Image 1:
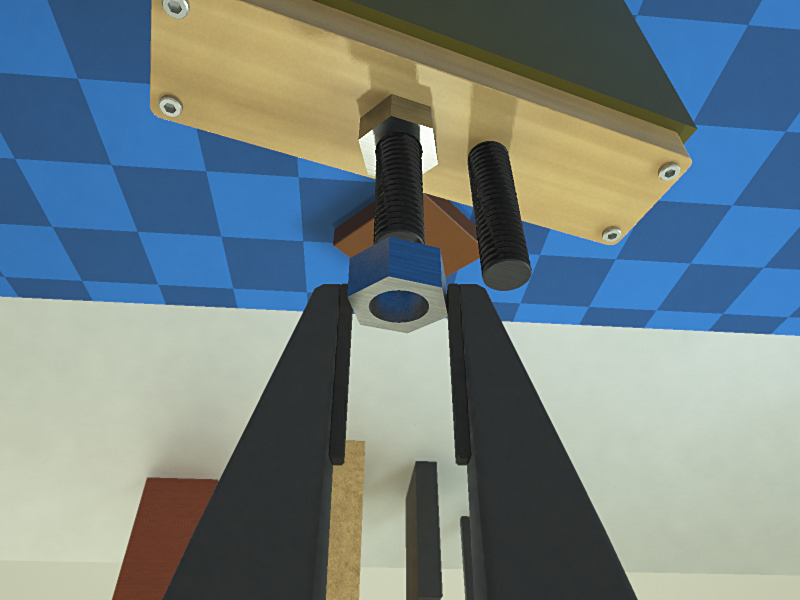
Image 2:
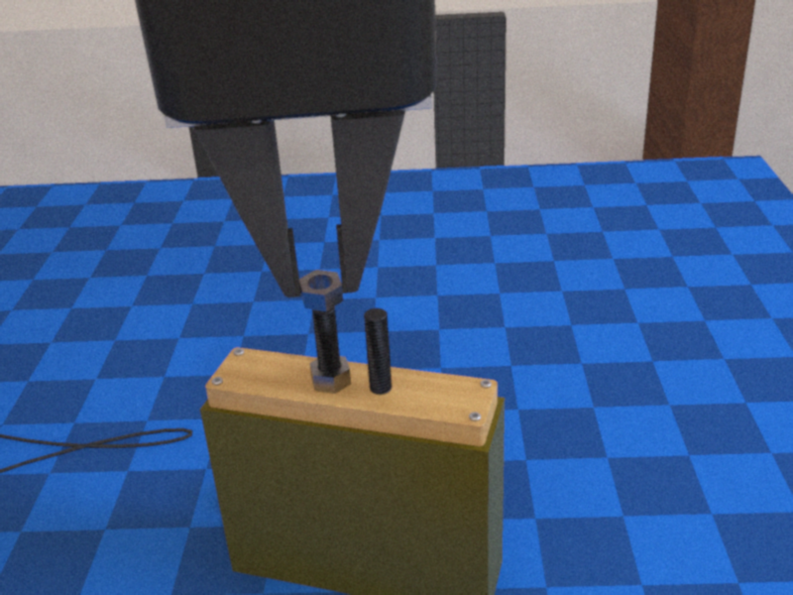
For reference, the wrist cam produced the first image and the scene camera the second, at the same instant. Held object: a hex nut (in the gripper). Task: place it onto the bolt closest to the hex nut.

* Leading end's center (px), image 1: (398, 267)
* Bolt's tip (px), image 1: (399, 249)
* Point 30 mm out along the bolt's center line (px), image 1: (399, 363)
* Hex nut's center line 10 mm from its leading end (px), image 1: (398, 306)
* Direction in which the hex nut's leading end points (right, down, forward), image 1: [0.00, -0.84, 0.55]
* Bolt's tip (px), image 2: (323, 307)
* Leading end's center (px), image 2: (322, 298)
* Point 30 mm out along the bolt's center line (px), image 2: (317, 254)
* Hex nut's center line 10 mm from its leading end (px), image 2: (320, 282)
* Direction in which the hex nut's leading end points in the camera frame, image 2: [0.04, 0.80, 0.60]
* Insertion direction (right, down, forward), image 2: [0.05, 0.85, 0.52]
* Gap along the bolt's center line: 5.4 mm
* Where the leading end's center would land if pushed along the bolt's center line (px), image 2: (323, 308)
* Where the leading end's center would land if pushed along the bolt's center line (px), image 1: (398, 249)

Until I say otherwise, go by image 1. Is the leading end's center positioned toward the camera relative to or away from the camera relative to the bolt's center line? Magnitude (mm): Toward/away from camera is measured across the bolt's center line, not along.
Away, 0.1 mm

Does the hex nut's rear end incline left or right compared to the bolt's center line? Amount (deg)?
0°

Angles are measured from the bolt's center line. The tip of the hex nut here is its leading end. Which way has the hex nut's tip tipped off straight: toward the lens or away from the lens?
Toward the lens, by 6°.

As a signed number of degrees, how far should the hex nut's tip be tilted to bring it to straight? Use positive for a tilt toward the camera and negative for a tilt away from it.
-6°
